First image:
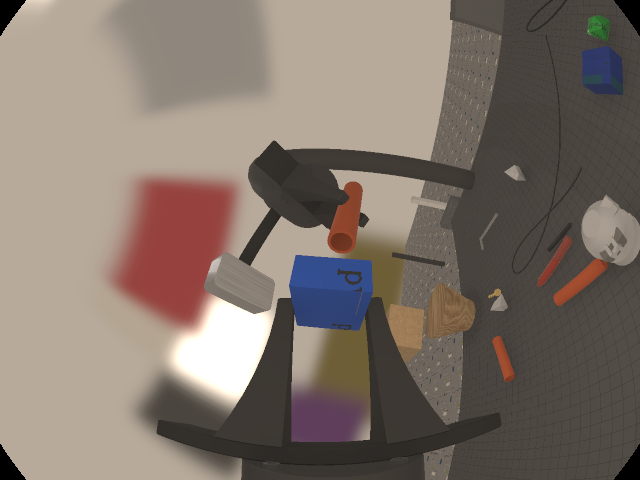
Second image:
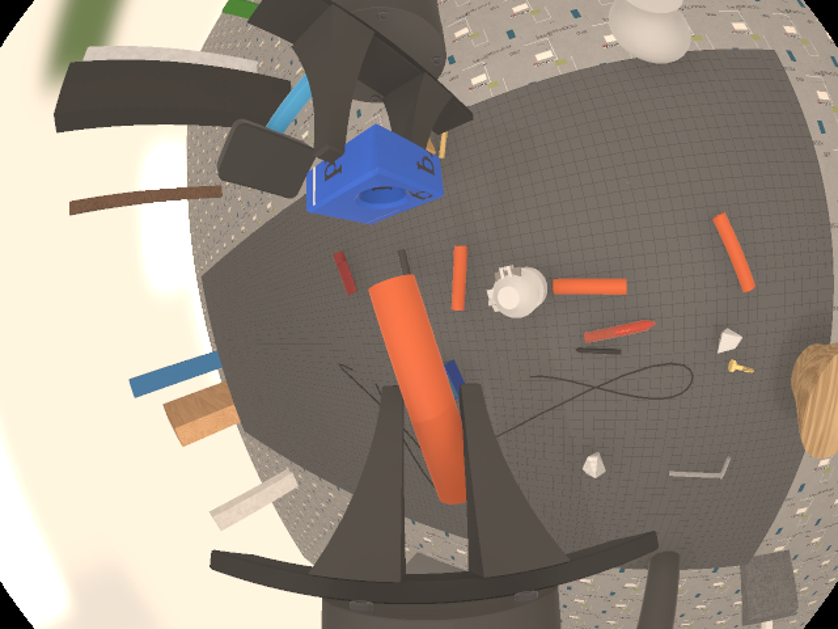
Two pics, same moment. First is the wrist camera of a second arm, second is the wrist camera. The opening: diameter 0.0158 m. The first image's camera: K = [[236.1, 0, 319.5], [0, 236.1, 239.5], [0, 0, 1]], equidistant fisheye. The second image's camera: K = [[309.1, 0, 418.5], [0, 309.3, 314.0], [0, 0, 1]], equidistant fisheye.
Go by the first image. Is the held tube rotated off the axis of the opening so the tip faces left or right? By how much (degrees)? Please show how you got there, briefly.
Tip at (341,242)
50 mm back along its center line: (350,203)
If it were straight, that would be at (343,190)
The difference has a component of 7.7 px right
At about 1.41 px/mm, that's 7.7 / 1.41 = 5.5 mm
Its rear end leans asin(5.5 / 50) = 6° that way, so its tip points left
Answer: Left, 6°

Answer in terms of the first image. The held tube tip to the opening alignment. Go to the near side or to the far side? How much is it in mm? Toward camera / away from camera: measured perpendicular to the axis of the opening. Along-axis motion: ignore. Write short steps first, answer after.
The first image: tip at (341,242), opening at (330,287)
The second image: tip at (391,283), opening at (383,198)
Let g be the gap along the axis, d the offset away from the first image's camera, and s the offset to the right in the first image
s ≈ 4.0 mm
In the first image it looks 24.6 mm out along the axis: 0.84 g - 0.54 d + 0.01 s = 24.6
In the second image it looks 0.6 mm across the axis (right is positive): 0.73 d + 0.69 s = 0.6
Solving: g = 27.3 mm, d = -3.0 mm
Answer: Far side, 3.0 mm

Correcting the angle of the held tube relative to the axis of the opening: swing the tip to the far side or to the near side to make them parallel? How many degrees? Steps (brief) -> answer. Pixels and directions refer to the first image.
Tip at (341,242)
50 mm back along its center line: (350,203)
If it were straight, that would be at (343,190)
The difference has a component of 11.0 px to the far side
At about 1.15 px/mm, that's 11.0 / 1.15 = 9.6 mm
Its rear end leans asin(9.6 / 50) = 11° that way, so its tip points to the near side
Answer: Far side, 11°

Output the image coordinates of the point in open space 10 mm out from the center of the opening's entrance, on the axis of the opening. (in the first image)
(331,270)

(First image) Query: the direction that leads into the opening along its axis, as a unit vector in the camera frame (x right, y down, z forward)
[-0.10, 0.71, -0.69]

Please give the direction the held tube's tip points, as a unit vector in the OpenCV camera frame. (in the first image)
[-0.21, 0.55, -0.81]

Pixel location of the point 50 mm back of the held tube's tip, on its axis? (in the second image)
(439,429)

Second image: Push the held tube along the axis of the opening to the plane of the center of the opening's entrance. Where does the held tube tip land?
(385,204)

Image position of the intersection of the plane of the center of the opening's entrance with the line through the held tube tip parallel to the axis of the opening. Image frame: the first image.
(339,284)

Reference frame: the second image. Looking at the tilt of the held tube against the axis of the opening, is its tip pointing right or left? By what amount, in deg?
Left, 12°
